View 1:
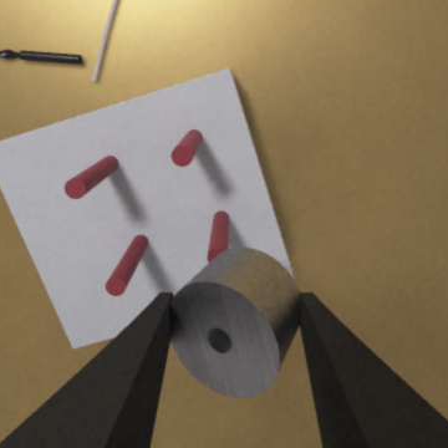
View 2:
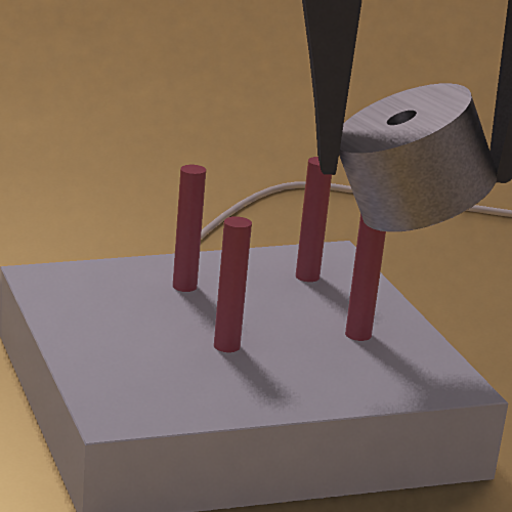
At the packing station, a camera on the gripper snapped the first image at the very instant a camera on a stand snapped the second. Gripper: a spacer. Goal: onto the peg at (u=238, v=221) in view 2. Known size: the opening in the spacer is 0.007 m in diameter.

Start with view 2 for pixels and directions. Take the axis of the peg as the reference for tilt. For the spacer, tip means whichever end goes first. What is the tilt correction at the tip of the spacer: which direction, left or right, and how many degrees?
Left, 25°
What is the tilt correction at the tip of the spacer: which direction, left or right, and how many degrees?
Left, 25°
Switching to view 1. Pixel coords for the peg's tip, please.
[115, 287]
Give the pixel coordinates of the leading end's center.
[251, 296]
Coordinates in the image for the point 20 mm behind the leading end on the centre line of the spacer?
[220, 338]
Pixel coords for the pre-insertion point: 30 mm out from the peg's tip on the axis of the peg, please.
[77, 354]
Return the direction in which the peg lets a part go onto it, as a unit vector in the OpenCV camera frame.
[0.00, -0.20, 0.98]
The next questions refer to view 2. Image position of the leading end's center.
[429, 196]
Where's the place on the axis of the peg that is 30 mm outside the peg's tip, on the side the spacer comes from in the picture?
[248, 100]
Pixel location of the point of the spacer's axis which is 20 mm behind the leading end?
[402, 121]
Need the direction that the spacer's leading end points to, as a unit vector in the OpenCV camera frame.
[0.41, 0.82, 0.41]
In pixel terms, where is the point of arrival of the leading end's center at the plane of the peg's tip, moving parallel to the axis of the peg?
[424, 228]
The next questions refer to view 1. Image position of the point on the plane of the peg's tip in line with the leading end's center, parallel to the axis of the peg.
[250, 282]
